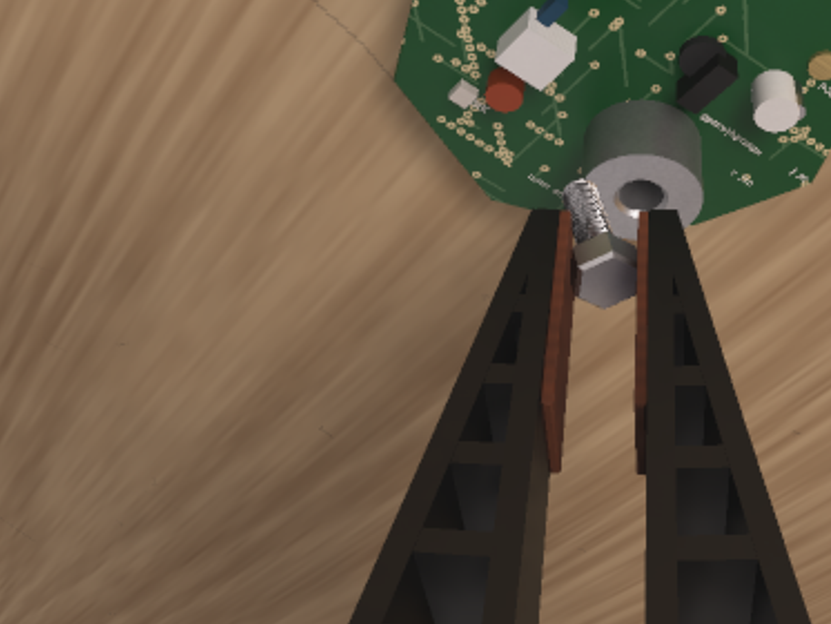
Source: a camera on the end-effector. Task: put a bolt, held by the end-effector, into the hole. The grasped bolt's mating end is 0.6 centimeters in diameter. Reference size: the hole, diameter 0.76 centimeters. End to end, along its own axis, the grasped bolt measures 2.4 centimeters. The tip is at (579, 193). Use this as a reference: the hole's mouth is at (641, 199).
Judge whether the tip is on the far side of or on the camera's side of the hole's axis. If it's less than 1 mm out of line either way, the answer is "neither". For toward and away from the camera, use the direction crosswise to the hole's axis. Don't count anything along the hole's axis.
Camera's side
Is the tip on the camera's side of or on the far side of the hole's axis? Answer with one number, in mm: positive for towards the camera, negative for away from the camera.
8
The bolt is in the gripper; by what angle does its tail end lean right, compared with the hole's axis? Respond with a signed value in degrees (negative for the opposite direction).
13
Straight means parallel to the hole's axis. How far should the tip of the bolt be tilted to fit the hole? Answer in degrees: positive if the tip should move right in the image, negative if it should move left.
+13°
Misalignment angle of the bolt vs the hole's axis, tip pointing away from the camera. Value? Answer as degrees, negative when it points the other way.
12
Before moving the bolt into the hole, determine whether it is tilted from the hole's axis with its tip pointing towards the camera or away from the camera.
Away
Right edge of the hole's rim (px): (663, 199)
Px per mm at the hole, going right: 6.0
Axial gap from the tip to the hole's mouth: 7 mm
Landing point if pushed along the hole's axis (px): (582, 164)
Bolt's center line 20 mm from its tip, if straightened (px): (572, 288)
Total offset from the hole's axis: 13 mm
